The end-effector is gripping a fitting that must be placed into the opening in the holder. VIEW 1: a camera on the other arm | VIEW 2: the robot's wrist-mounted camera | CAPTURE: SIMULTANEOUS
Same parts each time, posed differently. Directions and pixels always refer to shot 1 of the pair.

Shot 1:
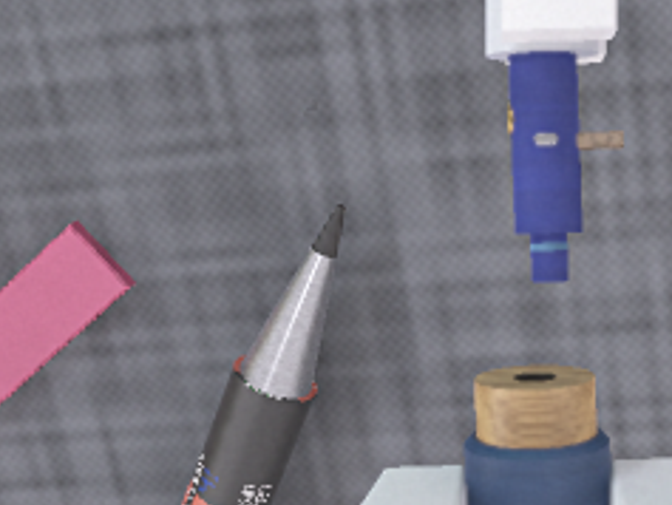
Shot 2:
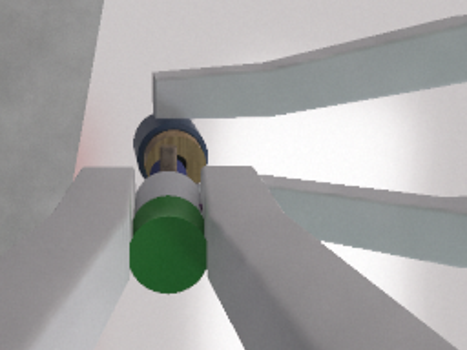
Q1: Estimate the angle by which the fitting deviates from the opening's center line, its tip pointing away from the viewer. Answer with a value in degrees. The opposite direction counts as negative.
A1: -5

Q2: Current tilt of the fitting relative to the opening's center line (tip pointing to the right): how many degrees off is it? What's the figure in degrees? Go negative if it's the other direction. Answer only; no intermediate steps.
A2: 0
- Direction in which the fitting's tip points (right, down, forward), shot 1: [0.03, 0.99, 0.12]

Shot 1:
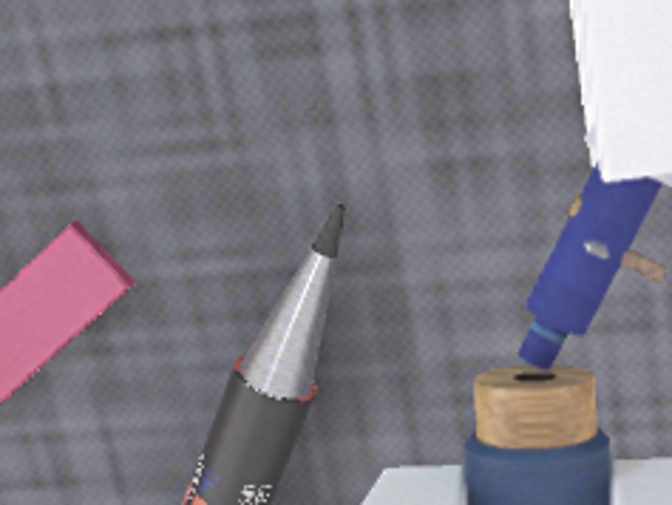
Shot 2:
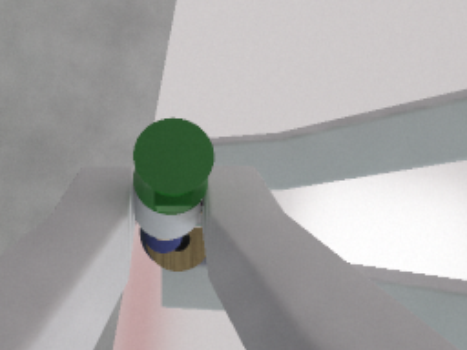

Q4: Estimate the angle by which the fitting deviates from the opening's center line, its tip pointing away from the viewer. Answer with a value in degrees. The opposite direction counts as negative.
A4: 2

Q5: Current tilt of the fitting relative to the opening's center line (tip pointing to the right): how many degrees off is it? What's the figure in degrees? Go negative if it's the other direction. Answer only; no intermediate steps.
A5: -28
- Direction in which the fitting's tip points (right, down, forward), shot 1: [-0.45, 0.87, 0.20]
